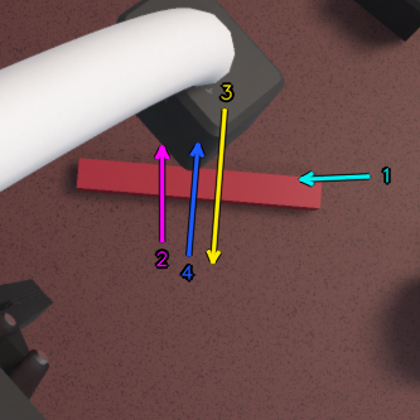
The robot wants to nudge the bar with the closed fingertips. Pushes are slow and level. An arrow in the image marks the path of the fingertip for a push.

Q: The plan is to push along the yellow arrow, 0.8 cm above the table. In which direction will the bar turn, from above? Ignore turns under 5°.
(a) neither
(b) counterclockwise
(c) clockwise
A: c
